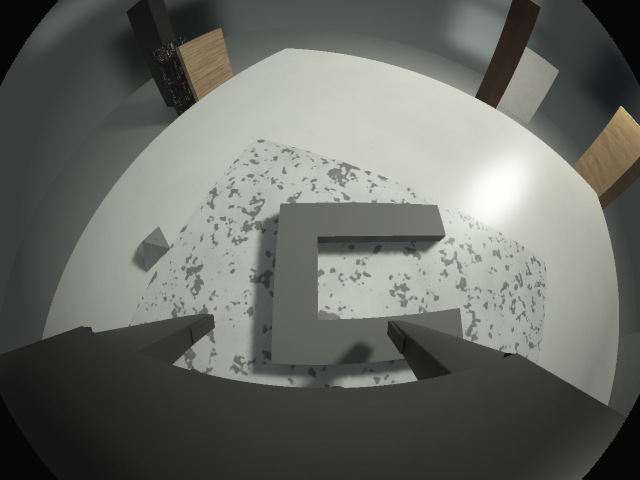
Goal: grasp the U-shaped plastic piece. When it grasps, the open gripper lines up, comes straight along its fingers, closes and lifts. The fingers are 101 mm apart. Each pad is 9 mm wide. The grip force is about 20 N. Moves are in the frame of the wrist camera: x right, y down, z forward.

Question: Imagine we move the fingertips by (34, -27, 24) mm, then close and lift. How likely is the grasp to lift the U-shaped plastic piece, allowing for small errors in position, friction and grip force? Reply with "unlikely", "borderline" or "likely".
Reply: borderline

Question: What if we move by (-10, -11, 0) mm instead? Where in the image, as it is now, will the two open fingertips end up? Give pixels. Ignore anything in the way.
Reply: (199, 302) and (372, 311)

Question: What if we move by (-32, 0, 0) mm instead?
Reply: (173, 314) and (331, 330)
